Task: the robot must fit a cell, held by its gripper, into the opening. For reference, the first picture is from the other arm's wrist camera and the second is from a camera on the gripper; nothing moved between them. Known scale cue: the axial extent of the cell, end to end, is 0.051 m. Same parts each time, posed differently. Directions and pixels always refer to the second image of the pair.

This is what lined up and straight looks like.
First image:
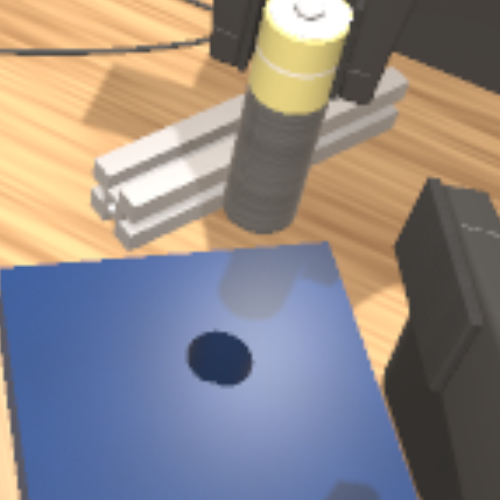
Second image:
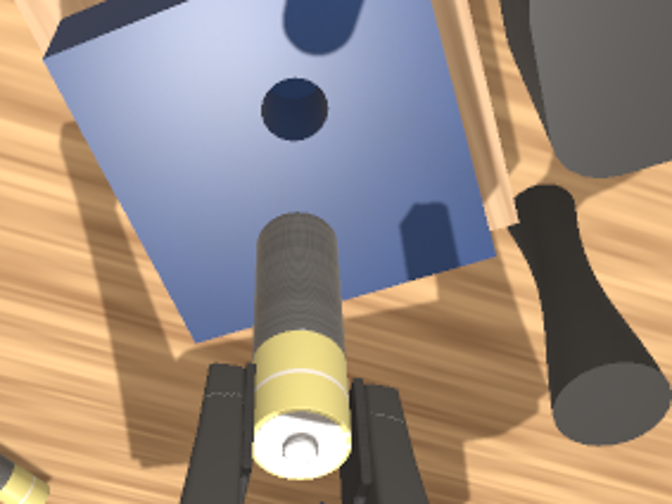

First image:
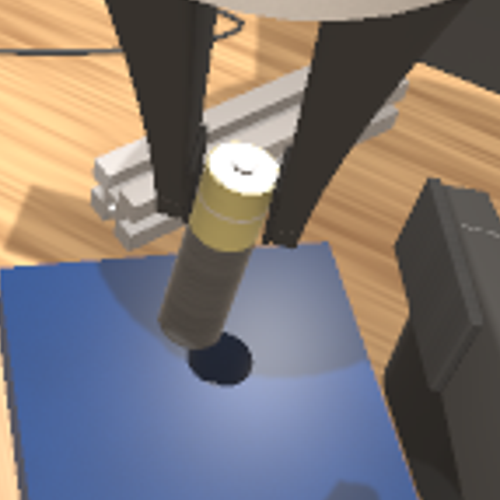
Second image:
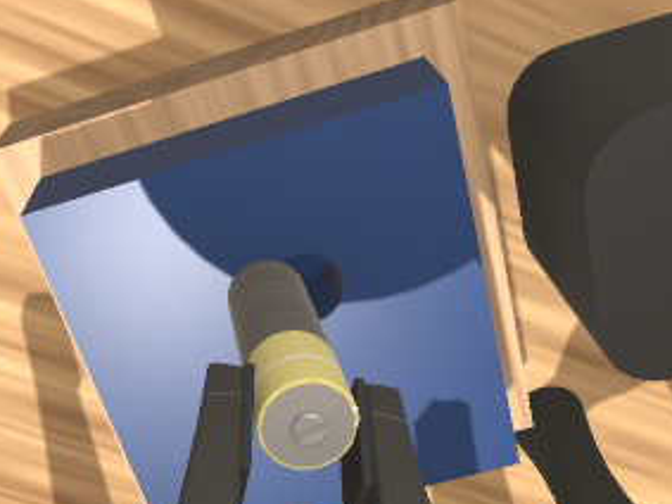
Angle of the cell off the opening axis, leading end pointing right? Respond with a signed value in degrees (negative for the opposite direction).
-5
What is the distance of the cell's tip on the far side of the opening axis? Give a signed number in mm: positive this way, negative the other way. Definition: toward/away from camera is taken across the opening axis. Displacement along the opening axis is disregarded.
-3
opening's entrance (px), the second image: [305, 289]
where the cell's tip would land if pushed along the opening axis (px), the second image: [264, 278]

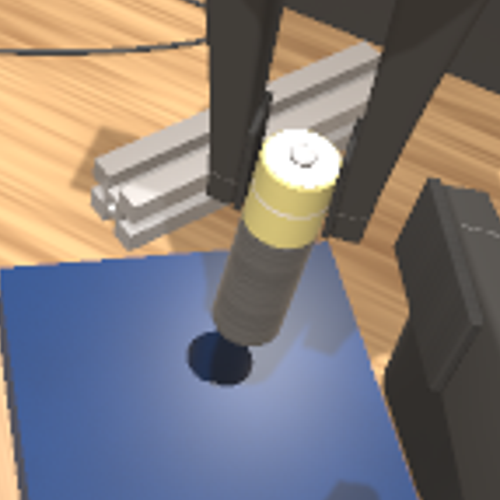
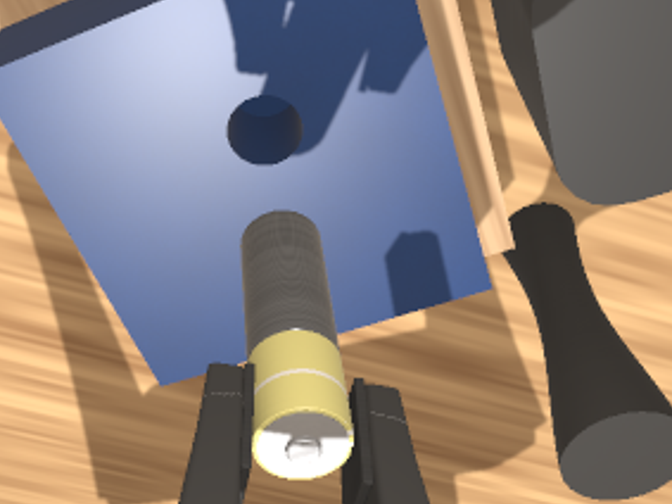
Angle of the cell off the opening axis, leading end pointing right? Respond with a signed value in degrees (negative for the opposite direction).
-2
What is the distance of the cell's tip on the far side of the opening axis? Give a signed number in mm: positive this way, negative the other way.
+8
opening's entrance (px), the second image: [264, 131]
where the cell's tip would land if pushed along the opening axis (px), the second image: [277, 166]

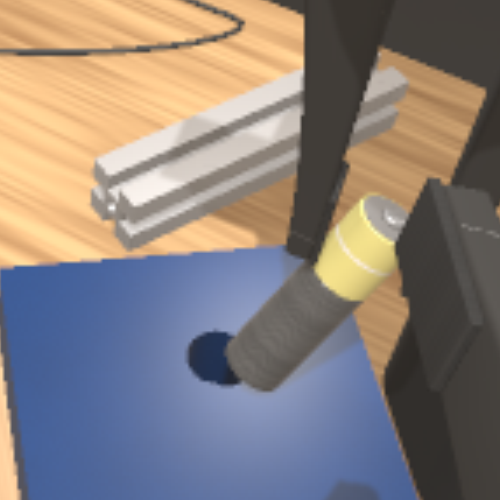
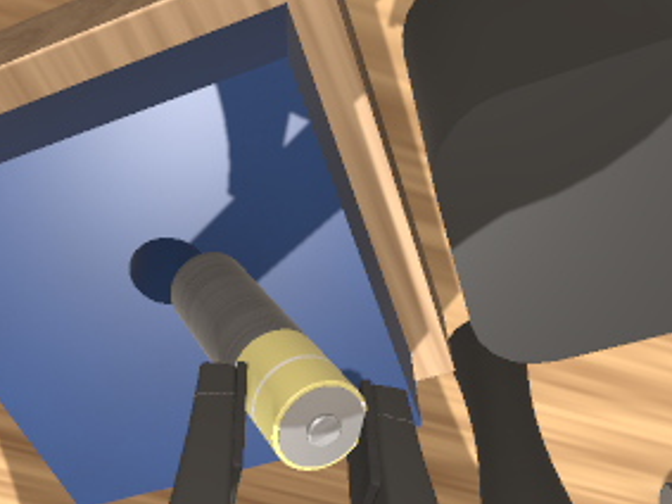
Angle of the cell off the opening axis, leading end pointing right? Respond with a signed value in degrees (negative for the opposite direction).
-20
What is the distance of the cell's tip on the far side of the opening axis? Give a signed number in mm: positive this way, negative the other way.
0
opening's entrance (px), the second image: [169, 272]
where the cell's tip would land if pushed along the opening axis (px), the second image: [208, 279]
